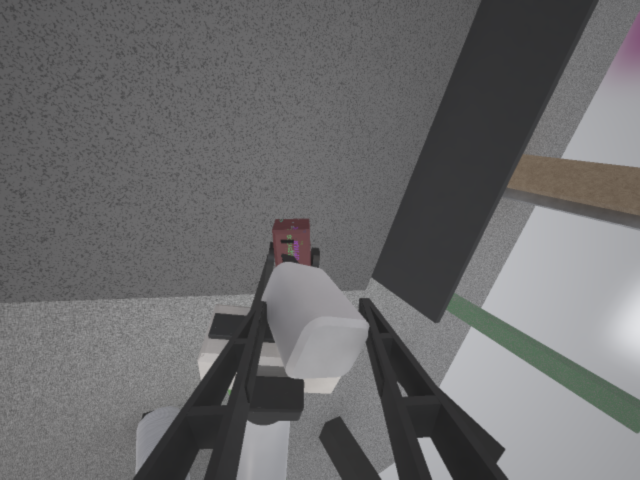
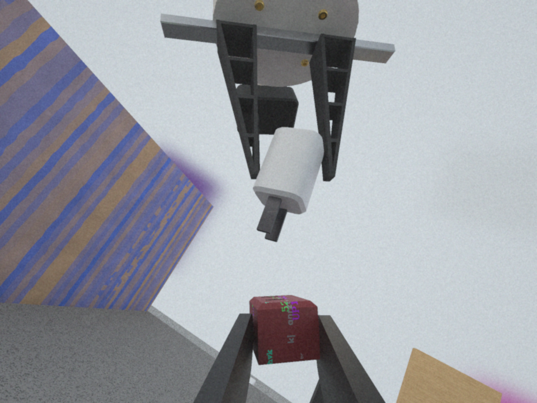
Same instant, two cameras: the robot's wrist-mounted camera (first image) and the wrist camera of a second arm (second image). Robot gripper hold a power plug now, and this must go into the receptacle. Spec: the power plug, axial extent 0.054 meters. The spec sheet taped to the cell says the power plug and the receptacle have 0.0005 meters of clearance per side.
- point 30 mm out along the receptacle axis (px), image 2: [269, 225]
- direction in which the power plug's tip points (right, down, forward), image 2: [-0.33, 0.89, -0.31]
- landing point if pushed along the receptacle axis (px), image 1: [286, 242]
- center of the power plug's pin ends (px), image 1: [282, 267]

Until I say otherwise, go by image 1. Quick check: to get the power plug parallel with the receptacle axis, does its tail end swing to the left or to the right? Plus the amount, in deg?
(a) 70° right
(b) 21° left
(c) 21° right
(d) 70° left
b

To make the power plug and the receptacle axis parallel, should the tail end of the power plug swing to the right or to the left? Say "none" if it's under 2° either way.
left

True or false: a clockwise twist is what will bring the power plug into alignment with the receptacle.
False

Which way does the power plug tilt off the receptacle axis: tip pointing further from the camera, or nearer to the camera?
further

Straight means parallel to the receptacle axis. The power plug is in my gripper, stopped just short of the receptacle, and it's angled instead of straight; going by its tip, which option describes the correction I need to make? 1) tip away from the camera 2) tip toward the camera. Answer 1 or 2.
2
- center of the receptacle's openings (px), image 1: [288, 251]
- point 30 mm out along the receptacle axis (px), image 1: [283, 282]

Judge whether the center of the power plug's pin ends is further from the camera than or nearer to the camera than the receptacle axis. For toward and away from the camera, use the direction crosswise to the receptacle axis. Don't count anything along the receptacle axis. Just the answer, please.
nearer

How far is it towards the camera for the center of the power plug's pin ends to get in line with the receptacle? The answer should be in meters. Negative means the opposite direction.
-0.0054
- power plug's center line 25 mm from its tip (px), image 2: [283, 188]
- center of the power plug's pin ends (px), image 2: [267, 236]
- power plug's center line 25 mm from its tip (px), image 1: [300, 298]
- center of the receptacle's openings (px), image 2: [272, 298]

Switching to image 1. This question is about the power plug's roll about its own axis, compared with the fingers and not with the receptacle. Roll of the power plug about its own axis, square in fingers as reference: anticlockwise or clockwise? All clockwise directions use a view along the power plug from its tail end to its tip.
clockwise
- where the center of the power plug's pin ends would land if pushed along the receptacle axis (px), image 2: [268, 297]

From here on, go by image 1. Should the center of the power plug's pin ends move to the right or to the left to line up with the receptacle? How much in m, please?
0.0016 m right

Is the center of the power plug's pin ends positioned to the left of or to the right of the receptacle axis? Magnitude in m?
0.0016 m left

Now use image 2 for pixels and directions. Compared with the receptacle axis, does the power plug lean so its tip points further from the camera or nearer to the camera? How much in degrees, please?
5° nearer

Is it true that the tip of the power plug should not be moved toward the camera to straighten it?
Yes
